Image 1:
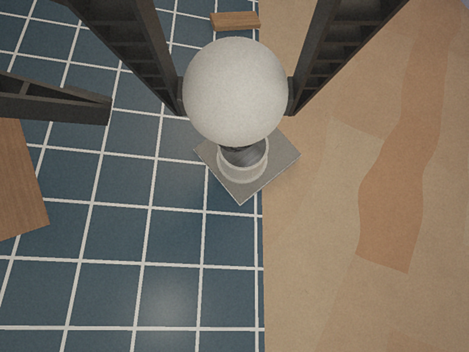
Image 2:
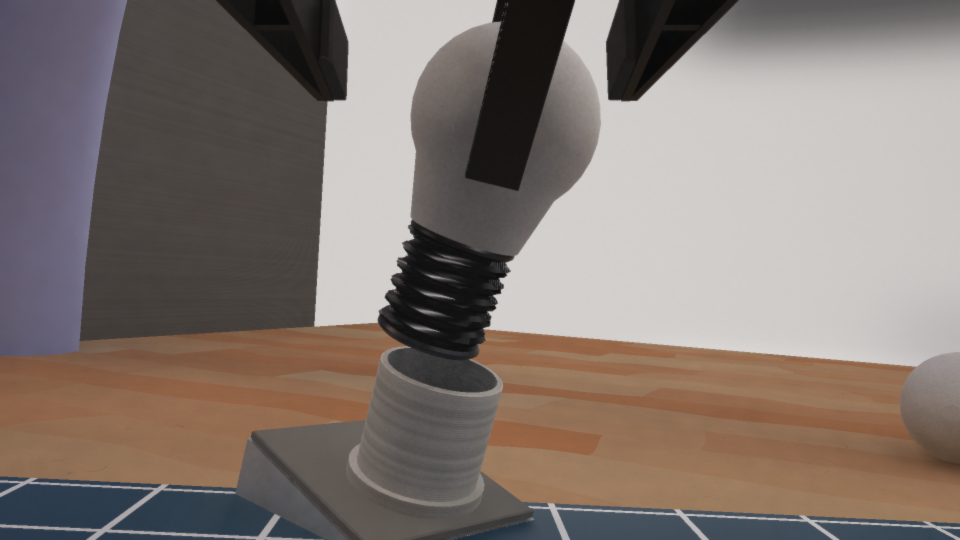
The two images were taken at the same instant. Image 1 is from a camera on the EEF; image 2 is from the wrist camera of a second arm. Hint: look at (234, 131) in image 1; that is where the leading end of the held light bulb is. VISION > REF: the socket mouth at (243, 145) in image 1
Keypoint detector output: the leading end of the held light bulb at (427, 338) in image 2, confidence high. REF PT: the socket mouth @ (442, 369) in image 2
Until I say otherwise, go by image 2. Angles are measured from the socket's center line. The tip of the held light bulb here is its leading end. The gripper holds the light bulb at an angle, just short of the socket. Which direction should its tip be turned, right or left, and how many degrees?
Right, 6 degrees
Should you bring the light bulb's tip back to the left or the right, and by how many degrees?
The right, 6°
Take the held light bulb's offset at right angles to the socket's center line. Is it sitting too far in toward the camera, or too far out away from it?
Too far in toward the camera
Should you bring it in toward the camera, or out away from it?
Out away from it
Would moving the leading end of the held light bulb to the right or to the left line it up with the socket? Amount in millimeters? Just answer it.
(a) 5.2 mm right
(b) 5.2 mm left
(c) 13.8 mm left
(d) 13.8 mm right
a
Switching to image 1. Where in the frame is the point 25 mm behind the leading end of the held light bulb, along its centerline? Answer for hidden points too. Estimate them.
(235, 116)
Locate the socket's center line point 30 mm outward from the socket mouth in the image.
(244, 125)
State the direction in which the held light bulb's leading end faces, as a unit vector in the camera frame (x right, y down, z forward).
[0.00, 0.12, 0.99]
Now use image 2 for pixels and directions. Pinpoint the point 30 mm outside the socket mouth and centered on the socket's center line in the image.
(472, 250)
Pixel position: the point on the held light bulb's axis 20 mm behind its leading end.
(455, 258)
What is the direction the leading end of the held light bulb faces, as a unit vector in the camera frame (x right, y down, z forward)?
[-0.33, 0.92, 0.18]
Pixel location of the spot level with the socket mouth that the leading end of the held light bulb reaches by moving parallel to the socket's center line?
(419, 370)
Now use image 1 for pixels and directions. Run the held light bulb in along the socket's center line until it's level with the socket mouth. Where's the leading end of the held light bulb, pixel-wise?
(234, 136)
